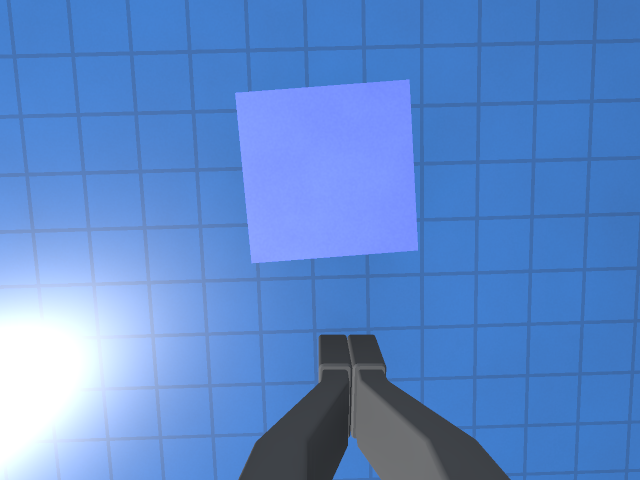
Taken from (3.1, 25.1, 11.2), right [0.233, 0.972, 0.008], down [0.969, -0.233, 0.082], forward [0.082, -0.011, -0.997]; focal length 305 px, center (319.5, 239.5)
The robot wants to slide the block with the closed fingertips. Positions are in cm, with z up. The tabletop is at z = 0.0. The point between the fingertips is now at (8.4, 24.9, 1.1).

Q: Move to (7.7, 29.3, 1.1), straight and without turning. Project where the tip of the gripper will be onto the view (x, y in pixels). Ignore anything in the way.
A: (467, 319)

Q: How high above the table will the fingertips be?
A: 1.1 cm

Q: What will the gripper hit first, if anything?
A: Nothing
